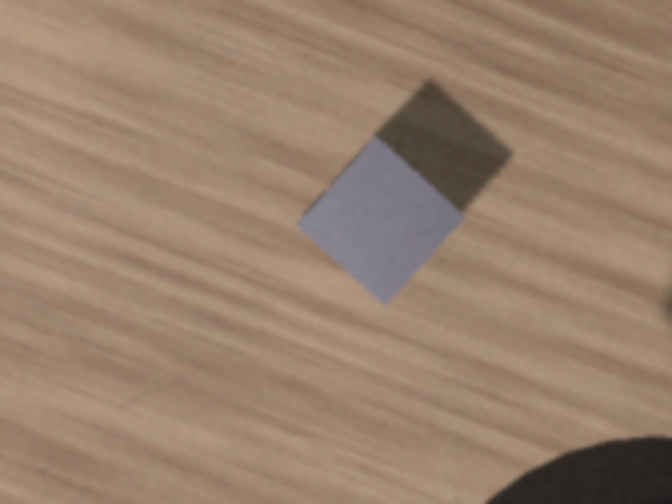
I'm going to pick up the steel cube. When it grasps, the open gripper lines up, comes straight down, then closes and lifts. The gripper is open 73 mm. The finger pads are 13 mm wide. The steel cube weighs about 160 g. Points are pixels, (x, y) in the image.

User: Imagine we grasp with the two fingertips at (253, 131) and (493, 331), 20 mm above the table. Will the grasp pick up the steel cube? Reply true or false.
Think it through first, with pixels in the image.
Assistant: Way in: clear.
The fingers overlap it by 8 mm from their tips.
Width at the pads: 27 mm
Once gripped, the pads press on it head-on.
Weight: about 160 g
Center of mass: (379, 217), 3 mm horizontally from the middle of where it's gripped
The pads can hold that.
Answer: true
